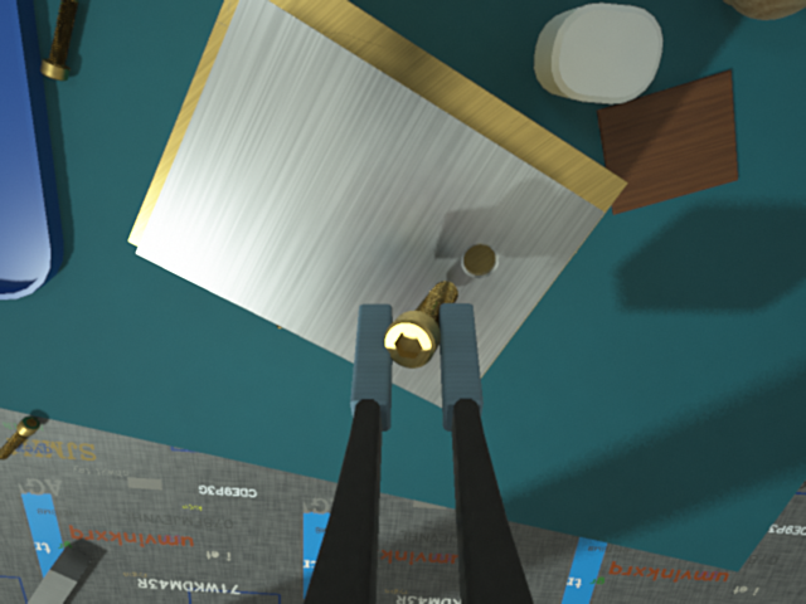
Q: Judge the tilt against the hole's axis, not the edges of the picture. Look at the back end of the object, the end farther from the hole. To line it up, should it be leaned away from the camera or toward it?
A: Away

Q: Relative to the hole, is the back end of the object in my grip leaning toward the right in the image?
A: No

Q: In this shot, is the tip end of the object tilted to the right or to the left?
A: It's tilted to the right.

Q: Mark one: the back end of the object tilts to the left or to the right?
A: left

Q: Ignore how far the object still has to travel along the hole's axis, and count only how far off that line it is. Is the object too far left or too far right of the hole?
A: left

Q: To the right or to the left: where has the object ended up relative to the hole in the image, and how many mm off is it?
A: To the left, 9.1 mm

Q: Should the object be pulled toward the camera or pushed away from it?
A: pulled
